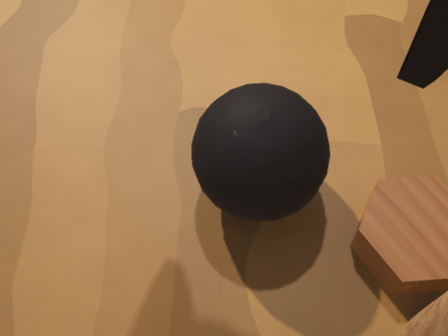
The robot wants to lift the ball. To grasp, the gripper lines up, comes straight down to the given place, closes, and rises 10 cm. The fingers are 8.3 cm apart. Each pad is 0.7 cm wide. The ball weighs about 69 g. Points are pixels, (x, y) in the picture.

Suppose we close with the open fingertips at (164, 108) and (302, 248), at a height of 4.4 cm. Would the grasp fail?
Yes
